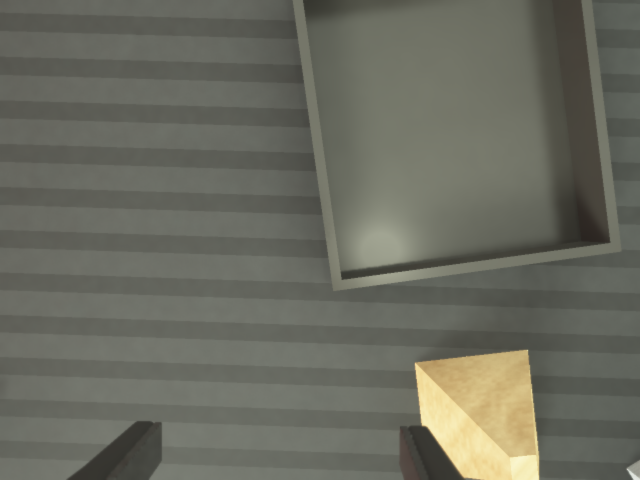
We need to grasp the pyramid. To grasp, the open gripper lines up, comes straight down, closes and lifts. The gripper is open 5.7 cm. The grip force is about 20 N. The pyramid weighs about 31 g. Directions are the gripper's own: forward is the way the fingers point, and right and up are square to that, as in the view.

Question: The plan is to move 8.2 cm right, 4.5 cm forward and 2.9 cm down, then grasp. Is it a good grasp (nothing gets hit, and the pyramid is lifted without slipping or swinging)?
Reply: No

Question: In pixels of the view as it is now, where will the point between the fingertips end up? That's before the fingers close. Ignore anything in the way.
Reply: (533, 466)

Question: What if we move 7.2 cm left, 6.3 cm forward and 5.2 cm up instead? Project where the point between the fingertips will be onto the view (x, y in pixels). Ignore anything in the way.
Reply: (108, 223)

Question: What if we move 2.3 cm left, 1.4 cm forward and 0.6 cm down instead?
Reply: (199, 437)

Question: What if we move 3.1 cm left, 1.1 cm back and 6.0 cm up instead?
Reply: (131, 189)
